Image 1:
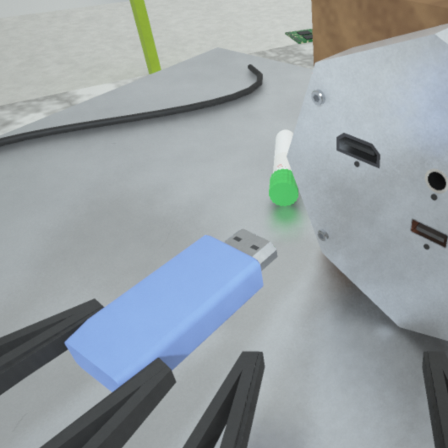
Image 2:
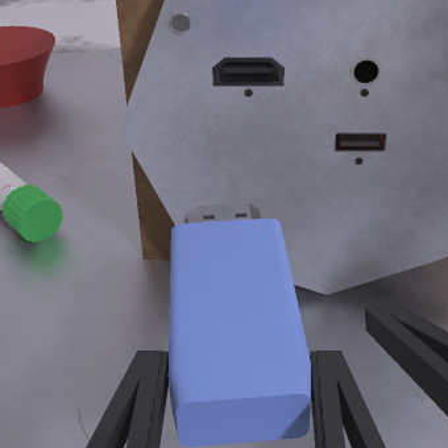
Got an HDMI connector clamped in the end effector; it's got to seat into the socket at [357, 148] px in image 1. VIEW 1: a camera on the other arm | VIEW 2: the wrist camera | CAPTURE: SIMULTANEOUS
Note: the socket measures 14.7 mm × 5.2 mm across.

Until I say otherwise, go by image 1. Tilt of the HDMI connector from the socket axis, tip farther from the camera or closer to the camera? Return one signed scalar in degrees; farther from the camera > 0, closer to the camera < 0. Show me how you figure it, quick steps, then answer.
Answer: Tip at (257, 240)
30 mm back along its center line: (170, 312)
If it were straight, that would be at (162, 306)
The difference has a component of 2.6 px closer to the camera
At about 1.19 px/mm, that's 2.6 / 1.19 = 2.2 mm
Its rear end leans asin(2.2 / 30) = 4° that way, so its tip points farther from the camera
Answer: 4
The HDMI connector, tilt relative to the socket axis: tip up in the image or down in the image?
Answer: up
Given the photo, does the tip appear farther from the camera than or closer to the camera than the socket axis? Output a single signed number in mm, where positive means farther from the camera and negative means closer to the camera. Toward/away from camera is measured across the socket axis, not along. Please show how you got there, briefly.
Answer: Image 1: tip at (257, 240), socket at (357, 148)
Image 2: tip at (223, 213), socket at (248, 71)
Let g be the gap along the axis, d the offset away from image 1's camera, and s the offset downward in image 1
s ≈ 6.2 mm
In image 1 it looks 36.7 mm out along the axis: 0.72 g + 0.69 d - 0.02 s = 36.7
In image 2 it looks -3.8 mm across the axis (right is positive): -0.67 d + 0.74 s = -3.8
Solving: g = 39.1 mm, d = 12.5 mm
Answer: 12.5
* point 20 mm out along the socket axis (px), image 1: (313, 176)
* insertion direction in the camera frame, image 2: [0.00, -0.48, 0.87]
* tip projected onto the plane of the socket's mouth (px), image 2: (231, 121)
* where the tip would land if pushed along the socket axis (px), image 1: (346, 179)
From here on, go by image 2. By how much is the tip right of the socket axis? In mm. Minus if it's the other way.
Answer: -3.5
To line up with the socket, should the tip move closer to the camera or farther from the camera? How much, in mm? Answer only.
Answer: closer, 13.5 mm
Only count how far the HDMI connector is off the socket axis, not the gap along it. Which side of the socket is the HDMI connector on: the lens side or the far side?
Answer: the far side
